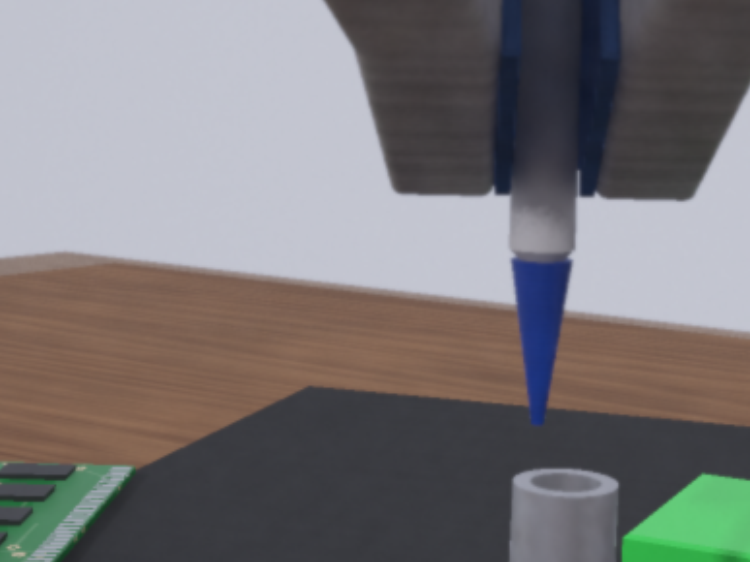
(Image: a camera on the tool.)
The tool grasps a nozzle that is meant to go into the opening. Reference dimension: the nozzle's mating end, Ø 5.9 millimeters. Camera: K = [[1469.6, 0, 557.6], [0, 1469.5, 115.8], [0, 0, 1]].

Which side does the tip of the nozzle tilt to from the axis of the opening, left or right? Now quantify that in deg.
right, 1°

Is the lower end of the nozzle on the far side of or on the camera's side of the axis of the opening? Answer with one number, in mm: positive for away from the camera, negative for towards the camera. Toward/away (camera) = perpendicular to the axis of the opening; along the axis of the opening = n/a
0
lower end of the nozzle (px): (537, 423)
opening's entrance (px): (565, 482)
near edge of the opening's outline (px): (565, 491)
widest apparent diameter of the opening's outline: 71 px
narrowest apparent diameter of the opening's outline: 19 px
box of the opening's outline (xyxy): [530, 473, 601, 492]
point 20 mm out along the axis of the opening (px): (575, 271)
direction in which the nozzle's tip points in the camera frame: [-0.03, 1.00, 0.02]
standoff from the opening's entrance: 5 mm
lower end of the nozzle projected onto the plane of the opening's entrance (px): (534, 481)
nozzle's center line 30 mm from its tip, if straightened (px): (552, 105)
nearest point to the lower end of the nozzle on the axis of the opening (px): (568, 424)
